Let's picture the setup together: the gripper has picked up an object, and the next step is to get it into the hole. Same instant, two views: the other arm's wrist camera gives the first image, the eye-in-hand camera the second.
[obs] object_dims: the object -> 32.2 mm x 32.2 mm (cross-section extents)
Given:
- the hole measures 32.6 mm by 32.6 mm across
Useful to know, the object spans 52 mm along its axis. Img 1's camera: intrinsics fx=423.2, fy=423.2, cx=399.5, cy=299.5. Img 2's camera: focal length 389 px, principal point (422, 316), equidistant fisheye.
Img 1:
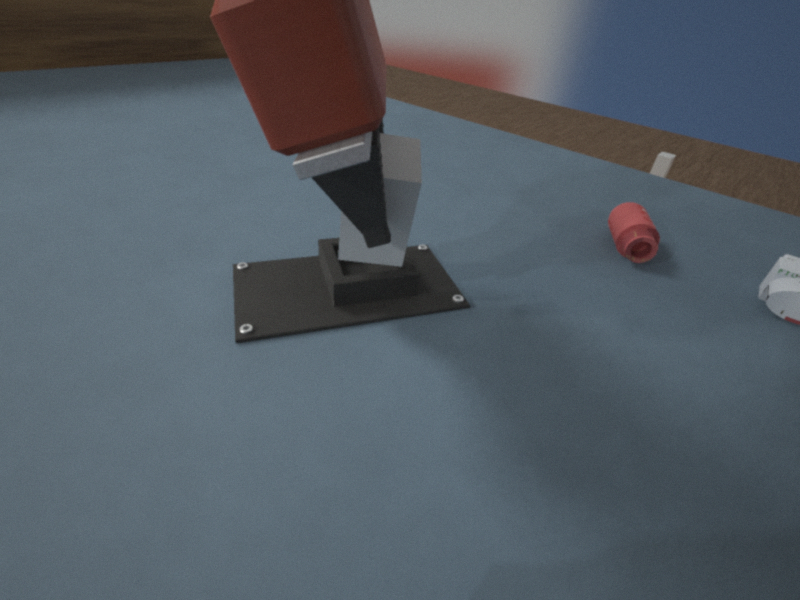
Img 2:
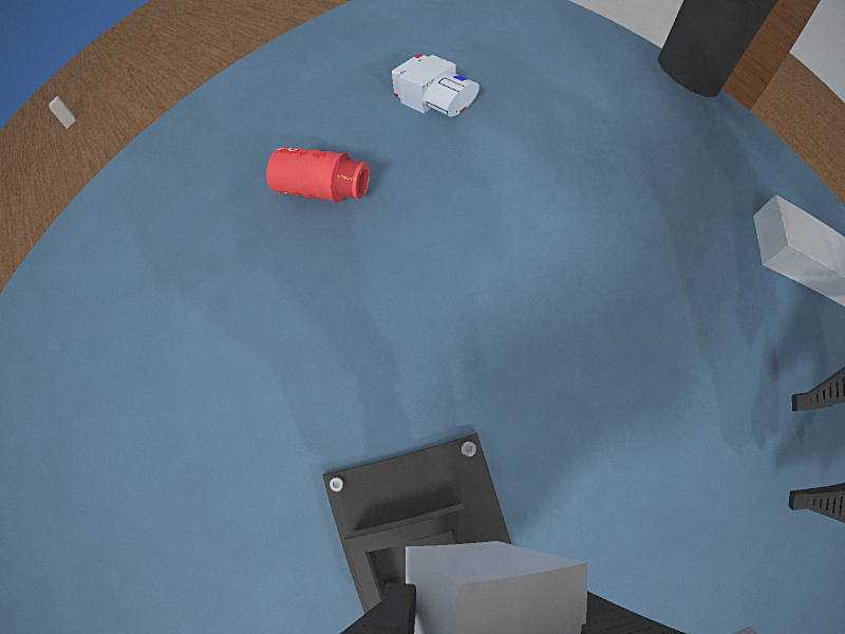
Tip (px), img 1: (371, 240)
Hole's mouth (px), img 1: (366, 255)
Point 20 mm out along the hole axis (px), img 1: (367, 224)
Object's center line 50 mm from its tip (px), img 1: (383, 158)
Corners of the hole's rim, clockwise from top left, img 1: (332, 244), (385, 239), (402, 268), (344, 274)
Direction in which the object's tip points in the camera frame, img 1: [-0.16, 0.60, 0.78]
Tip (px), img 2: (452, 588)
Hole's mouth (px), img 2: (421, 581)
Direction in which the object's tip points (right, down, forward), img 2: [-0.24, 0.40, 0.88]
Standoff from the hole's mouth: 16.2 mm
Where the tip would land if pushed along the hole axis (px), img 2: (450, 574)
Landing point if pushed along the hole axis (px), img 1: (370, 266)
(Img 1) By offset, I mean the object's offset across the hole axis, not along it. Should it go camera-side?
No.
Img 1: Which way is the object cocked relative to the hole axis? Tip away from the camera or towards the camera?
Away
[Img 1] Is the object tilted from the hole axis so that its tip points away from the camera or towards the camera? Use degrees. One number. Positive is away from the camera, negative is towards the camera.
15
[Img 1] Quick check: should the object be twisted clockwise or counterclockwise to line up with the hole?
counterclockwise
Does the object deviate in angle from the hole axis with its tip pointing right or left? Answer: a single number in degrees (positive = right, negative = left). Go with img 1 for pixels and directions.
-4
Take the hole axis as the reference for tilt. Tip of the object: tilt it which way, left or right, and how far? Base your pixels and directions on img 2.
15° to the right
